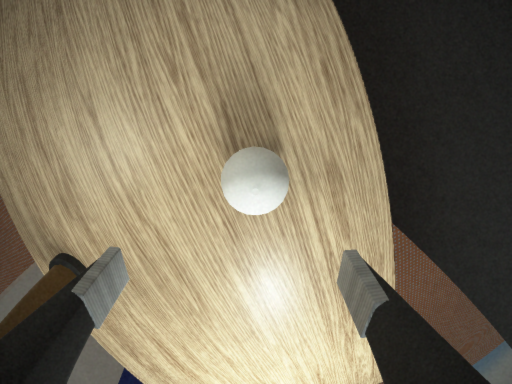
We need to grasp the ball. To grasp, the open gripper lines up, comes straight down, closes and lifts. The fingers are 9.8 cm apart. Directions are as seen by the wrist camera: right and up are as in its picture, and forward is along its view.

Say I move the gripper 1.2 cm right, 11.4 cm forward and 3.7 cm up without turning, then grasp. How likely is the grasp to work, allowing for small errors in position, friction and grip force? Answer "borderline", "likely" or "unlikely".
unlikely

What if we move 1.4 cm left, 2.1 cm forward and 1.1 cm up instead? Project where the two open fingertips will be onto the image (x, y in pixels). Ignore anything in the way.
(121, 232) and (301, 236)

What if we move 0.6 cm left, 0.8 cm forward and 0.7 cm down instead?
(124, 271) and (322, 276)
